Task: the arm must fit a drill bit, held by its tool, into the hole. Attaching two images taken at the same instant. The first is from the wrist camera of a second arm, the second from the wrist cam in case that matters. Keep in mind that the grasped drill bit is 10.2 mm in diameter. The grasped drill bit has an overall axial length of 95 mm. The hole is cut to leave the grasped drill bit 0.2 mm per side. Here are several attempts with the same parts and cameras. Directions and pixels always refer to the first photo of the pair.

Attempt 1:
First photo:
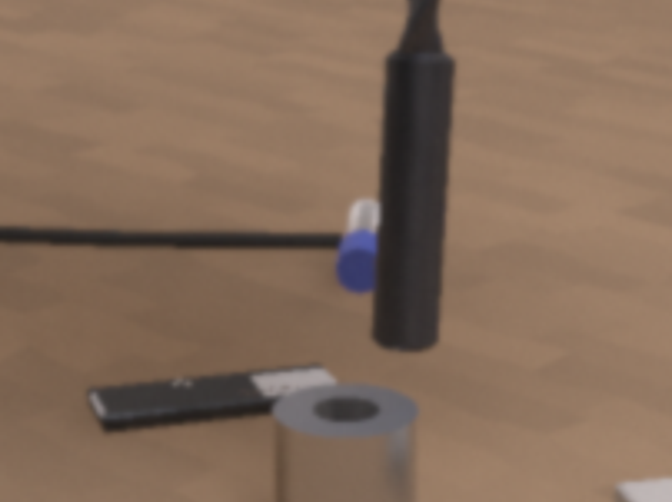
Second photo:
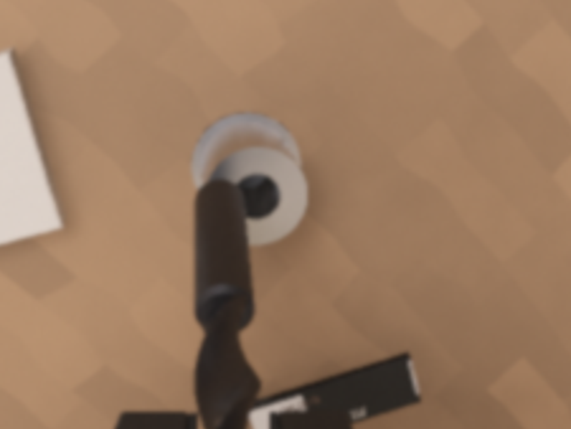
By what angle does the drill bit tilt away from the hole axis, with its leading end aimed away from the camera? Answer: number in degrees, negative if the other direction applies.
-8

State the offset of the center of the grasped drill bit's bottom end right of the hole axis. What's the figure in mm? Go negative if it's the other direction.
8.9

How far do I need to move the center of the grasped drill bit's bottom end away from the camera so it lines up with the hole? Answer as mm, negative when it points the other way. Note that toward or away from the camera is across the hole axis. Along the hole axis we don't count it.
3.3
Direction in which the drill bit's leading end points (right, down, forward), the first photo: [-0.06, 0.94, 0.34]
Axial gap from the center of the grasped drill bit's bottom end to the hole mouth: 11.6 mm

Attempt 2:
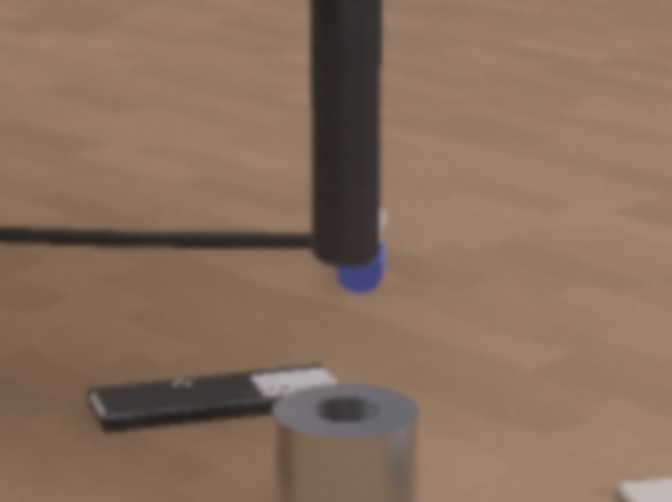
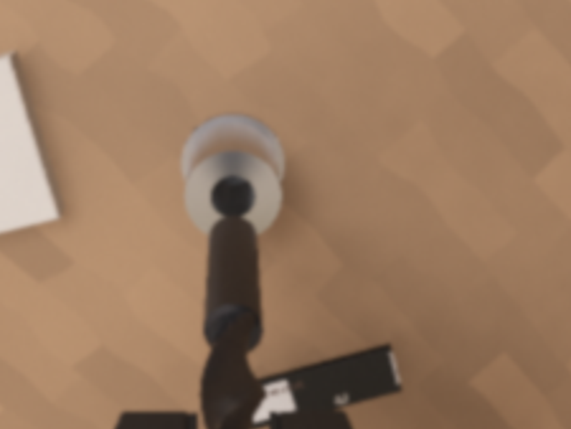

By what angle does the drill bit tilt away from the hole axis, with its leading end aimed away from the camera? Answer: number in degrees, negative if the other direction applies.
0

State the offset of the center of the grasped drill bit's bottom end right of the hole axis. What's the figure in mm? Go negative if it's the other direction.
0.0

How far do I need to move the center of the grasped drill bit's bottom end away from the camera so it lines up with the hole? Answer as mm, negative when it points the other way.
0.0
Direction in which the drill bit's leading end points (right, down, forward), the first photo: [-0.02, 0.88, 0.48]
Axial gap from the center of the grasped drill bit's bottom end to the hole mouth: 24.0 mm

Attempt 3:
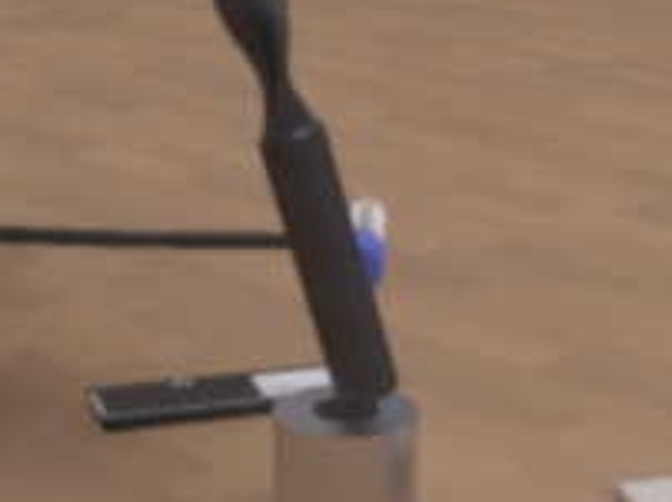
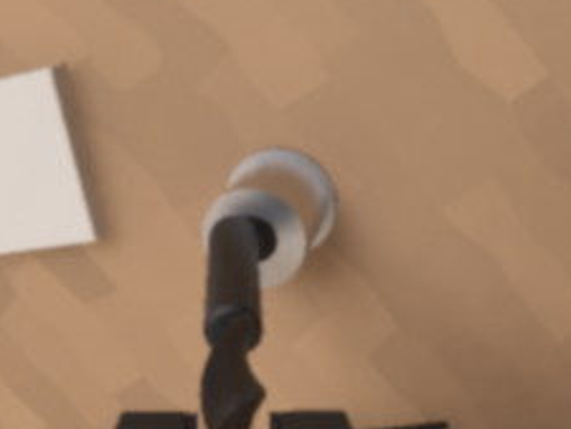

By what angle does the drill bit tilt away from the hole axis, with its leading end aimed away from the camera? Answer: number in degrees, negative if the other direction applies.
-1

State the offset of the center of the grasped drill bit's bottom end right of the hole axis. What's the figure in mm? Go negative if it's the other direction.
3.6

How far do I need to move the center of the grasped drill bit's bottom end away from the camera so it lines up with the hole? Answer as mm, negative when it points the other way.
1.3
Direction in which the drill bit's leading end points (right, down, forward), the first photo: [0.26, 0.85, 0.45]
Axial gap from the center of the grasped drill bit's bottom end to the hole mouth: 2.8 mm

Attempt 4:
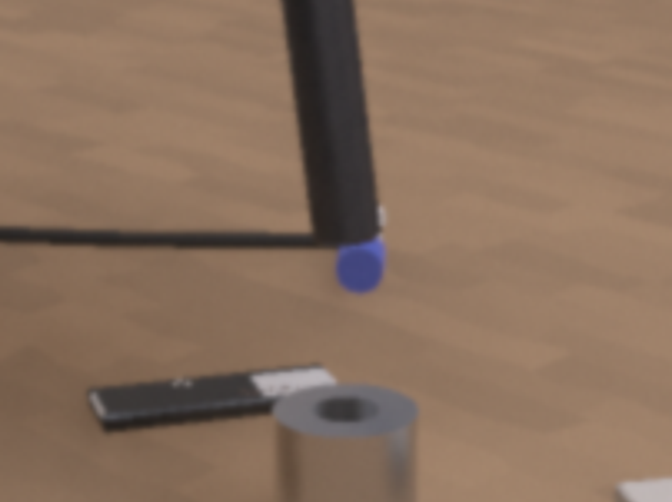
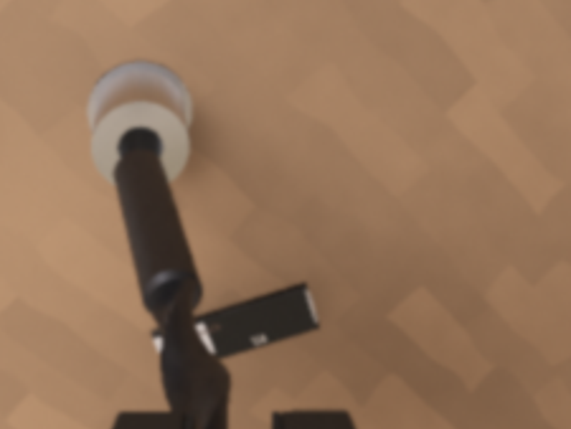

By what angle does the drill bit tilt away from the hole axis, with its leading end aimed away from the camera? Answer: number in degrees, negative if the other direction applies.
-7

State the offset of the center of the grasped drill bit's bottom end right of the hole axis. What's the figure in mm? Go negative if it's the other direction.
0.3

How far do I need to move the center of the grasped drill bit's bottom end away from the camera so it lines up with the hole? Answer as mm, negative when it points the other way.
6.9
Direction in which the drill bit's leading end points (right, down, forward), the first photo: [0.11, 0.92, 0.37]
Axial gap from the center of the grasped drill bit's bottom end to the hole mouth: 28.8 mm

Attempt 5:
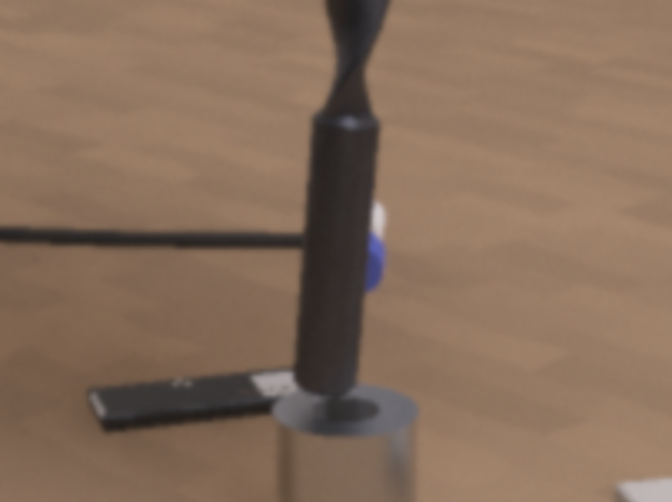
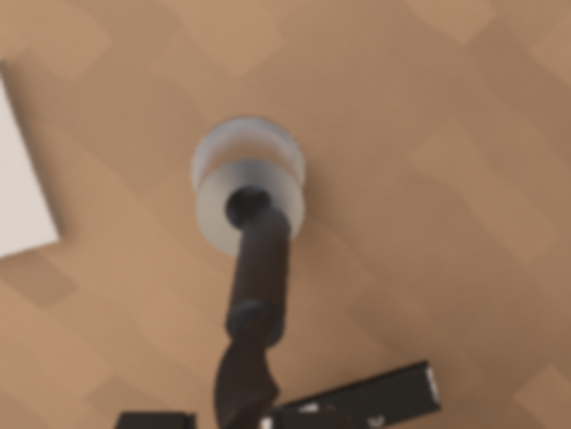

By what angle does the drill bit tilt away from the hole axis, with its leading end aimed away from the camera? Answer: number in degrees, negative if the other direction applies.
-1

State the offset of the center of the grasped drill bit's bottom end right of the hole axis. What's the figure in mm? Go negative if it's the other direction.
-3.4

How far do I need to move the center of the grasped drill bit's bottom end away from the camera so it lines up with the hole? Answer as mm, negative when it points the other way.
-3.2
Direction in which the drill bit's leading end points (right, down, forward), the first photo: [-0.10, 0.89, 0.45]
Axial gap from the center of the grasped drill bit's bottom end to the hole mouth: 2.3 mm

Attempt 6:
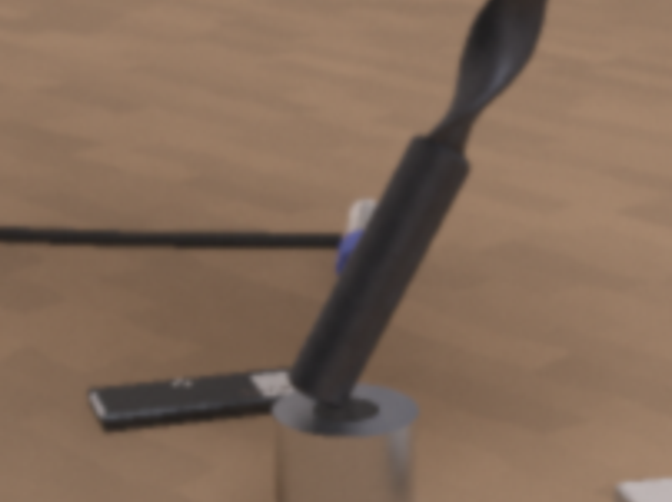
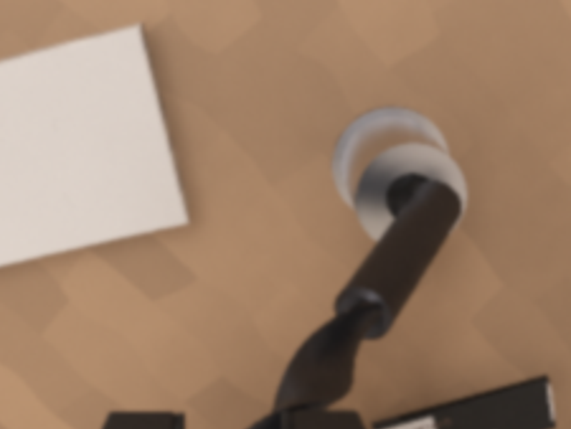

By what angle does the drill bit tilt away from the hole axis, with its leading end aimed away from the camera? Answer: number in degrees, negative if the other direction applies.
-13

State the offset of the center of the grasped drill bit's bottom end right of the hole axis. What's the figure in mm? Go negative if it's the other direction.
-5.2

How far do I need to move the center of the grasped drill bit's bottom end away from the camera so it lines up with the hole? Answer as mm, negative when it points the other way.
0.2
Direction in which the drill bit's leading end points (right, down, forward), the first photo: [-0.48, 0.85, 0.22]
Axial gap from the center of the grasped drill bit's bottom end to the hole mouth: 2.2 mm
